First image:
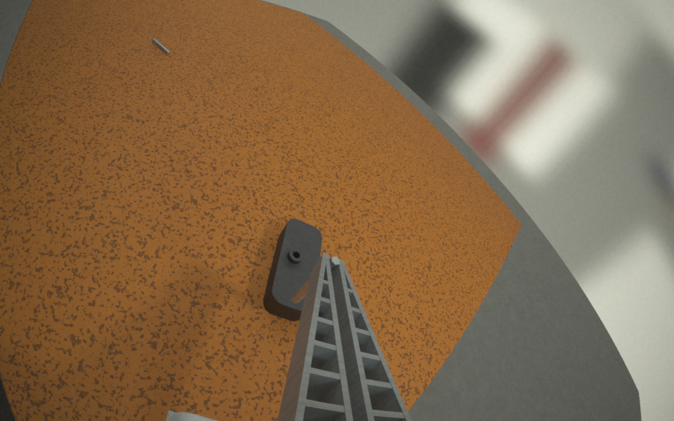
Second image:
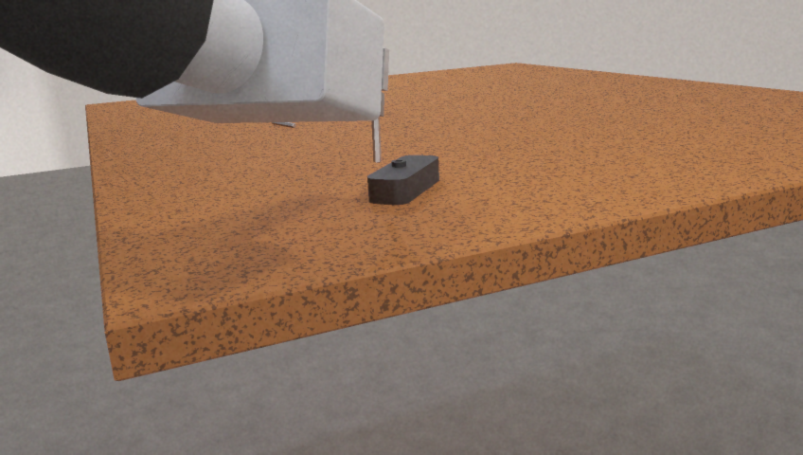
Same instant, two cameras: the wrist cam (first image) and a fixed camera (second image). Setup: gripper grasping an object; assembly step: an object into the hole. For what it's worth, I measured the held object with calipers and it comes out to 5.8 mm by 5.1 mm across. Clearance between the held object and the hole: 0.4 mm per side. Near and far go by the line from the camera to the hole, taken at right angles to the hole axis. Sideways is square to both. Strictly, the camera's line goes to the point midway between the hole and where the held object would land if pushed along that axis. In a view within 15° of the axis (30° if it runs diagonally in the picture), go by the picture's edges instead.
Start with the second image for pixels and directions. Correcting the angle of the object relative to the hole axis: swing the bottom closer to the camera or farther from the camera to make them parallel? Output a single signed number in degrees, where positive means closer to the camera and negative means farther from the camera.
0.5
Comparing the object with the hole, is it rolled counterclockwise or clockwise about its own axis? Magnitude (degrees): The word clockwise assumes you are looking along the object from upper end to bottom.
Can't tell exactly from this view: probably between 13.0° clockwise and 21.0° counterclockwise. I'd look again from closer, or from another side.
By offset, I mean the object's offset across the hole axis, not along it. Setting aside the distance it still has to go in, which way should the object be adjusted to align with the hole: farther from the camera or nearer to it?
Farther
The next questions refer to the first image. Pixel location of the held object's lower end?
[295, 299]
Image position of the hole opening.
[296, 254]
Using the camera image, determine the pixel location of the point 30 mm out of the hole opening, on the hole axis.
[314, 231]
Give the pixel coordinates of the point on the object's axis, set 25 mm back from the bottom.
[313, 282]
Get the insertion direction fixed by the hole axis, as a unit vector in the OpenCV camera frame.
[-0.50, 0.62, 0.60]
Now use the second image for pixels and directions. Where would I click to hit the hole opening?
[398, 160]
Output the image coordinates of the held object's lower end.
[377, 162]
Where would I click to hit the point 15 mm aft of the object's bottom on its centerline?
[376, 141]
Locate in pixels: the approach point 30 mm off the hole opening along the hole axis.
[396, 122]
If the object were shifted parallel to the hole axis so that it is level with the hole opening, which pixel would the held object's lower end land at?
[378, 174]
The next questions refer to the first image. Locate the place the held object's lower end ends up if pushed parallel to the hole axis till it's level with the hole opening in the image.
[289, 305]
